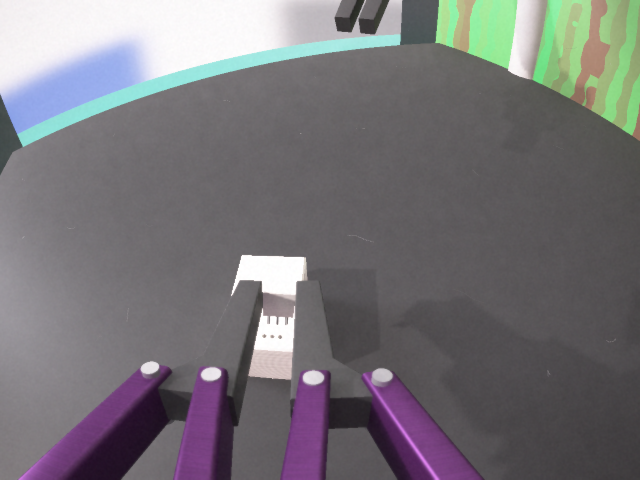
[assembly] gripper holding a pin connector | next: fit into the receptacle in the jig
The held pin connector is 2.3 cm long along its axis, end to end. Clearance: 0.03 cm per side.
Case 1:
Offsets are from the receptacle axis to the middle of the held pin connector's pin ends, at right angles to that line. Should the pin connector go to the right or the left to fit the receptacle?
It should go to the left.

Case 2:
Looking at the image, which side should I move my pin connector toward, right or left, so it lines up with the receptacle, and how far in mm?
Left, 3 mm

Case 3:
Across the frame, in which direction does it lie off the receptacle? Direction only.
right

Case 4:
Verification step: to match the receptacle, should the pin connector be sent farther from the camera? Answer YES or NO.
YES

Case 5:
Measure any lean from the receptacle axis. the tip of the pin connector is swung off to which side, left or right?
left

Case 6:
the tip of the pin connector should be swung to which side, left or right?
right

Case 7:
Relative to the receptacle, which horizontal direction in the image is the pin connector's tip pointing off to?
Left
